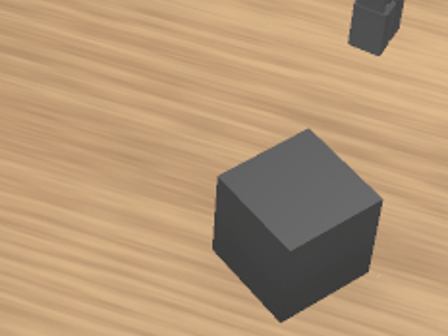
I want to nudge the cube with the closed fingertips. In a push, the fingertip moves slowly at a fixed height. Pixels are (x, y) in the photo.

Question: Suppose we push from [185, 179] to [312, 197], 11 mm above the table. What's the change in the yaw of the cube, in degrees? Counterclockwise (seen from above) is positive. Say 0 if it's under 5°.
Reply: -29

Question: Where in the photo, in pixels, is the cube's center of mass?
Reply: [294, 225]
